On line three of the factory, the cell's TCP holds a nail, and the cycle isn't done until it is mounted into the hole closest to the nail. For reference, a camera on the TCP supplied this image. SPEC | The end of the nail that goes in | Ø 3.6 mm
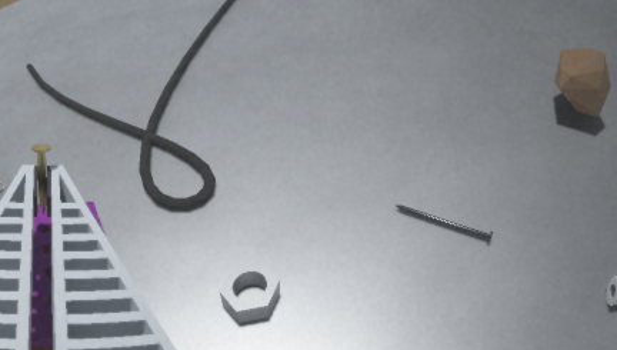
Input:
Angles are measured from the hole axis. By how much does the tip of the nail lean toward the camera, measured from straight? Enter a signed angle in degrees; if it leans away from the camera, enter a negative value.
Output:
11°
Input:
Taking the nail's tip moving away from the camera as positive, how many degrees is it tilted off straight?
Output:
-11°
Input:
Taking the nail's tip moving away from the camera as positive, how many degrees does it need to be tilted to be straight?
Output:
11°
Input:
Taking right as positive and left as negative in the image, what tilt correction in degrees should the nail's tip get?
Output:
-5°
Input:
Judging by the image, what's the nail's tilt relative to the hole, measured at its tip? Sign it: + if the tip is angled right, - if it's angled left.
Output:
5°
